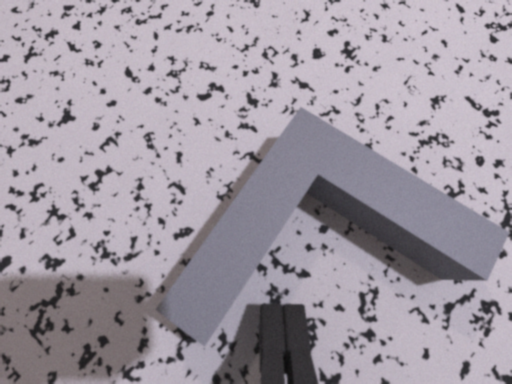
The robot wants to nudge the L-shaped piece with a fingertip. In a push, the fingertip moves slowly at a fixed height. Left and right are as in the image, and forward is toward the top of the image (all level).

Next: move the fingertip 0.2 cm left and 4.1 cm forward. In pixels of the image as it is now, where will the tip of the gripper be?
[273, 208]

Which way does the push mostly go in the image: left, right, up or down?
up

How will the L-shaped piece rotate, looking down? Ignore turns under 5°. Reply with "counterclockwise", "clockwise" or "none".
clockwise
